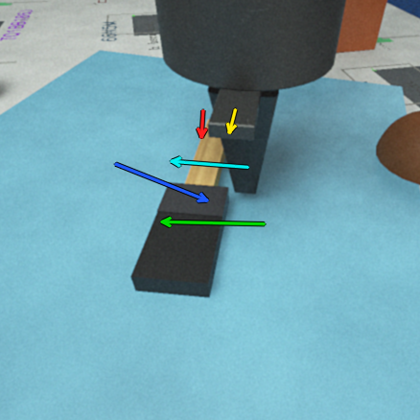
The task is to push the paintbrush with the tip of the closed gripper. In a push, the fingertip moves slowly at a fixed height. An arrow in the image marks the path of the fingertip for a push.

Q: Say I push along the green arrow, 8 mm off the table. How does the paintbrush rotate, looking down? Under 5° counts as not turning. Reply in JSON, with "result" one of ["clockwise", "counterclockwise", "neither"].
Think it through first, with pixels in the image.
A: The push goes from (263, 224) to (162, 221).
In the image, it goes mostly left.
The center of mass is at (198, 196).
The push's line passes below the center of mass.
Pushing left, below the center of mass, turns it clockwise.
Answer: {"result": "clockwise"}
